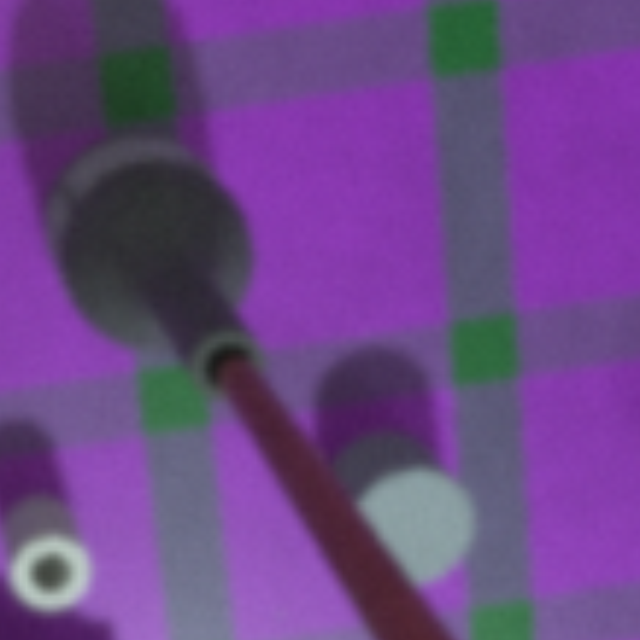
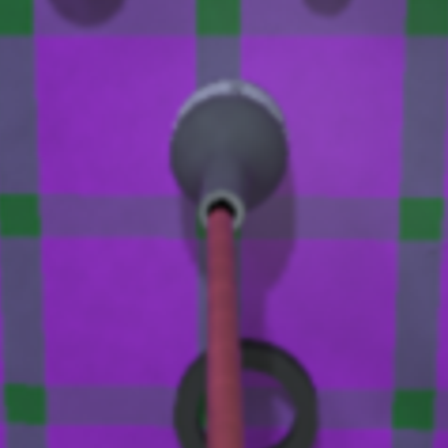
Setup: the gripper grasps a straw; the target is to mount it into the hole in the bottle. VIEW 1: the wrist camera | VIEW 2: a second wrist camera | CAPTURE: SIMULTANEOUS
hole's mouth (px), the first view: [229, 367]
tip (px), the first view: [239, 379]
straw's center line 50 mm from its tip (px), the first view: [321, 502]
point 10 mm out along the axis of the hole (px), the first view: [246, 393]
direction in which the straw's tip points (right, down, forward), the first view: [-0.04, -0.23, 0.97]
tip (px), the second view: [220, 223]
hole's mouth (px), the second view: [221, 213]
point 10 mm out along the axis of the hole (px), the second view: [219, 226]
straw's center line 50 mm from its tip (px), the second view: [223, 332]
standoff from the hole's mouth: 6.0 mm
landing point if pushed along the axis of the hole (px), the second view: [221, 215]
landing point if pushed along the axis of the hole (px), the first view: [229, 363]
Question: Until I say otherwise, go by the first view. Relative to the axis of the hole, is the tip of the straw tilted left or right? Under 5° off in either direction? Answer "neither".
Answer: neither
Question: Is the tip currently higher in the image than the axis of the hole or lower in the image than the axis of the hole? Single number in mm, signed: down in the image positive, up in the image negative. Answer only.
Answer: -0.4
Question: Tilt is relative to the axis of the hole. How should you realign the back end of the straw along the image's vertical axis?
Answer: Tilt it down
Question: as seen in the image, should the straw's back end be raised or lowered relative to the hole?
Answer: it should be lowered.
